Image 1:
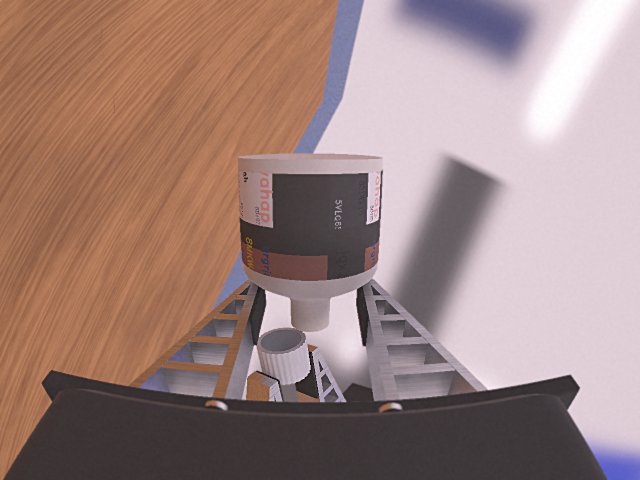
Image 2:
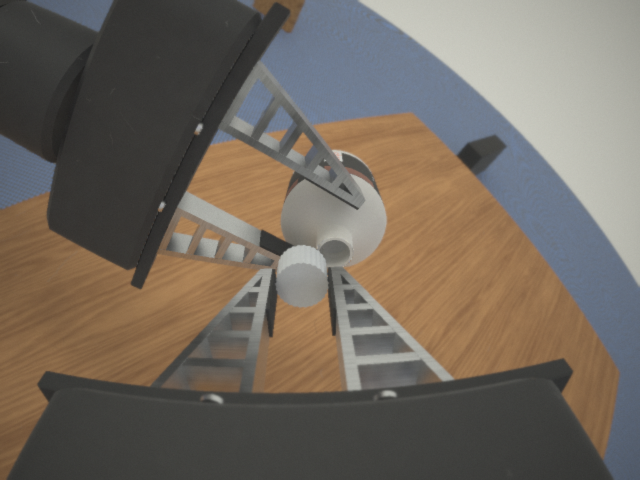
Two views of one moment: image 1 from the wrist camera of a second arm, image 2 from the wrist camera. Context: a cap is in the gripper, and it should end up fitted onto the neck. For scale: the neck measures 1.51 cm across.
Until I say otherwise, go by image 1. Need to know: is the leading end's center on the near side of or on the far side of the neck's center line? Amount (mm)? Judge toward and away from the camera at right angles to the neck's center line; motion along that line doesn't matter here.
Near side, 7 mm
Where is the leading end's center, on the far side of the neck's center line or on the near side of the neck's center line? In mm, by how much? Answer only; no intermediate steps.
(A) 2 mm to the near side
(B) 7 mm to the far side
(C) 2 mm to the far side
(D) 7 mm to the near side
D
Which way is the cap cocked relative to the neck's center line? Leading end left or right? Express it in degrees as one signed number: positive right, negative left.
-6.3
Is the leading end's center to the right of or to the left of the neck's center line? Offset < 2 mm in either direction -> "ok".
Left
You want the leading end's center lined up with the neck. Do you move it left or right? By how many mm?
Right, 11 mm
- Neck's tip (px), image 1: (310, 322)
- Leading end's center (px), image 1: (280, 340)
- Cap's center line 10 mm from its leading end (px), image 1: (284, 361)
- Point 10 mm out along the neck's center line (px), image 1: (310, 343)
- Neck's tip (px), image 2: (334, 253)
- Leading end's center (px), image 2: (302, 266)
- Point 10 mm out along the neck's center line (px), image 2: (335, 267)
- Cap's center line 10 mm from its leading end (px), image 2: (302, 279)
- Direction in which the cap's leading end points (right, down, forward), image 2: [-0.04, -0.42, 0.91]
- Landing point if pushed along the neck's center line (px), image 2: (302, 262)
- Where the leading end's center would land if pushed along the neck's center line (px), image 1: (280, 332)
